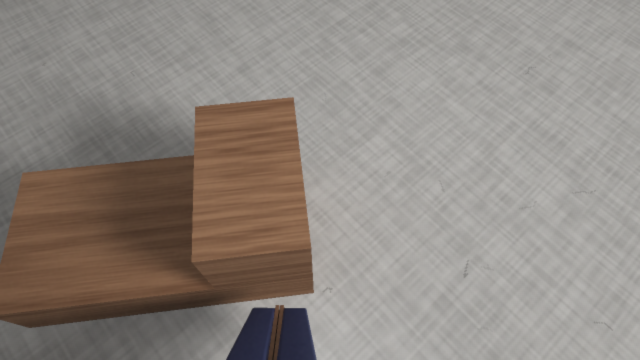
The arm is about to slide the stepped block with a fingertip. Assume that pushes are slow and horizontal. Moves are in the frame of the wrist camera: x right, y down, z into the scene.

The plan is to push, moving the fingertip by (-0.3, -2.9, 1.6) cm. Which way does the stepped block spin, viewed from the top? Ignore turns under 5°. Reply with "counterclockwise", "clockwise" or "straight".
counterclockwise

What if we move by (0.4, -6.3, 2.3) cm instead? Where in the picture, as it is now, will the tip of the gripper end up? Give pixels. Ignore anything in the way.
(300, 90)

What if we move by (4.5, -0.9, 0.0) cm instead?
(459, 286)
